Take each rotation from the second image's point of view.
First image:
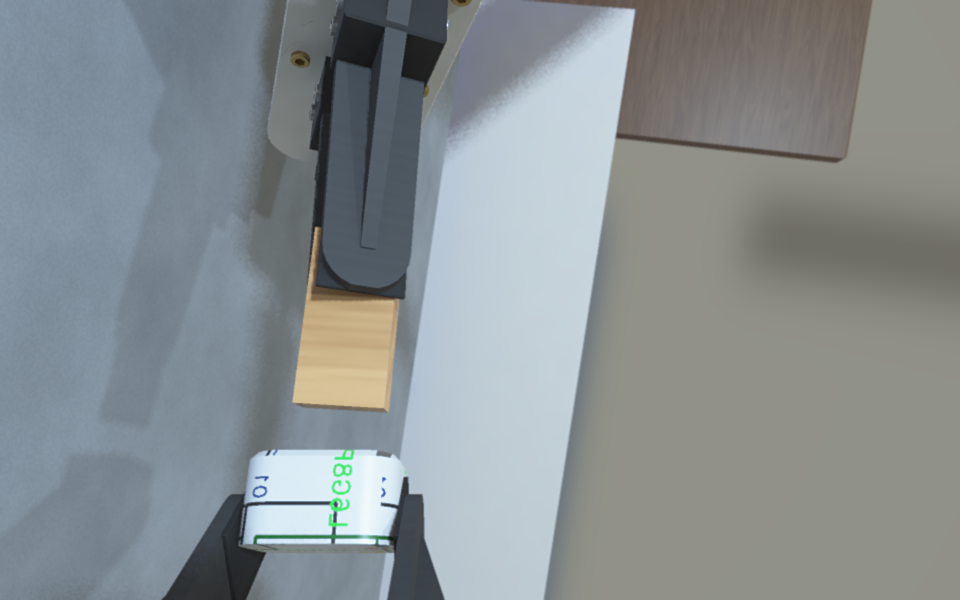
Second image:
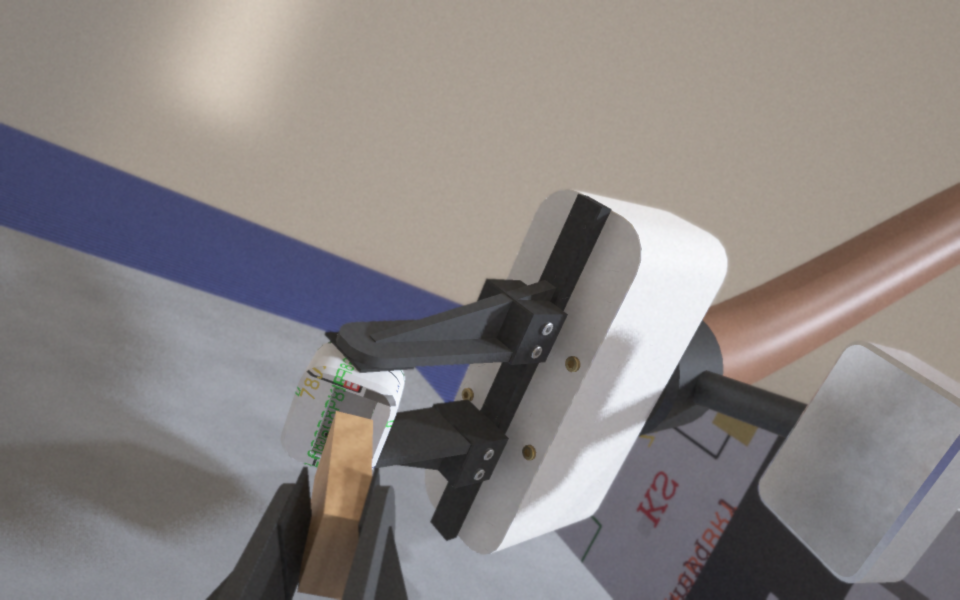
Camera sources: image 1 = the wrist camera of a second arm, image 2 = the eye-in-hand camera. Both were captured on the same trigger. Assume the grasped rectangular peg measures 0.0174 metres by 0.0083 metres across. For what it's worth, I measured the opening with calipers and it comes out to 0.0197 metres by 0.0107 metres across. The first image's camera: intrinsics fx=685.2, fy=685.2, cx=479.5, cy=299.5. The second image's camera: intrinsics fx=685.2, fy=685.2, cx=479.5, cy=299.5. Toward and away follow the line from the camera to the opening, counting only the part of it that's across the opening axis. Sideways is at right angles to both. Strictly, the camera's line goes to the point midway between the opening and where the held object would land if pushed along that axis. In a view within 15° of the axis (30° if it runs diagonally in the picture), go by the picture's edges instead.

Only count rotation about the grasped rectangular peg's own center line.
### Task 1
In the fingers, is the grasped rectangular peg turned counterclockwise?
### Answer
No
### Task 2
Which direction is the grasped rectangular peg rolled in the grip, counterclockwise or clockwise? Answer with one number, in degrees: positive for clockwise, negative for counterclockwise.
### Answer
20
